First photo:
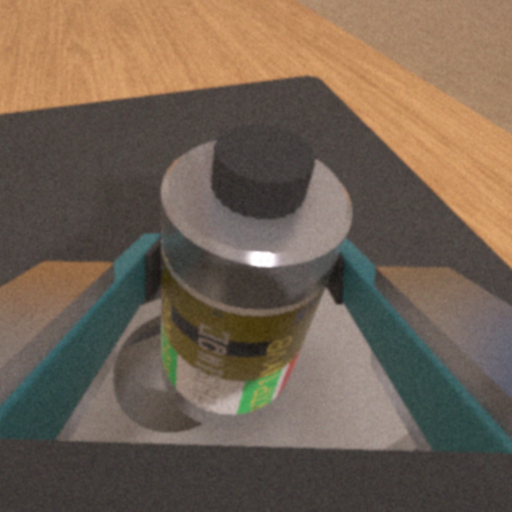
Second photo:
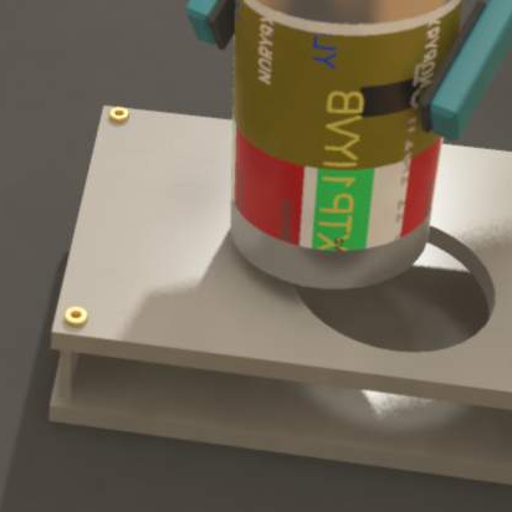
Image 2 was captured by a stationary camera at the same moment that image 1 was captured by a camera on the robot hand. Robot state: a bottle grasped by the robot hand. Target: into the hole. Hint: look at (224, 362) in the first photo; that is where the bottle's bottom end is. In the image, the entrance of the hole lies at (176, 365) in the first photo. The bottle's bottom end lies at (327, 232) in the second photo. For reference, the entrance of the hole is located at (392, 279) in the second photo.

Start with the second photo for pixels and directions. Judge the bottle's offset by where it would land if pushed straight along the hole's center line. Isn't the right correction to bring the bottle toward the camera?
Yes

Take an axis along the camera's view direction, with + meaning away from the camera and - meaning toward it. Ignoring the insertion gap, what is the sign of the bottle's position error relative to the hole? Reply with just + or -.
+
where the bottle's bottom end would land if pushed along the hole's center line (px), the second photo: (324, 245)
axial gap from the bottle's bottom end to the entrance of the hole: 5 mm
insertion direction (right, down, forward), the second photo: [-0.02, 0.71, 0.70]

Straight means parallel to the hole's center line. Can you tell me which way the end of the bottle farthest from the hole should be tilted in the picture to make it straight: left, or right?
Right

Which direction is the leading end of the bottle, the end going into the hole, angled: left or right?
right

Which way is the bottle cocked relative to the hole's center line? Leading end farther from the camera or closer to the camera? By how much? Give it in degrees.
2° closer
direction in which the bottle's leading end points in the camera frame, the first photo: [-0.11, 0.77, 0.63]
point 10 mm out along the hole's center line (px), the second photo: (399, 251)
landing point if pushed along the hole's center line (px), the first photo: (225, 368)
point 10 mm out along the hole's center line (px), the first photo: (174, 352)
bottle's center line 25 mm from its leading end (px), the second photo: (333, 157)
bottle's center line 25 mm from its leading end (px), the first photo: (231, 330)

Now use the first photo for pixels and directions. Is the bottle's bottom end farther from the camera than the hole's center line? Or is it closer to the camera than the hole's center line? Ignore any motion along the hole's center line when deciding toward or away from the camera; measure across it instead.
closer

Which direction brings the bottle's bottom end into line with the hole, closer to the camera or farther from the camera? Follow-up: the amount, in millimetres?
5 mm farther
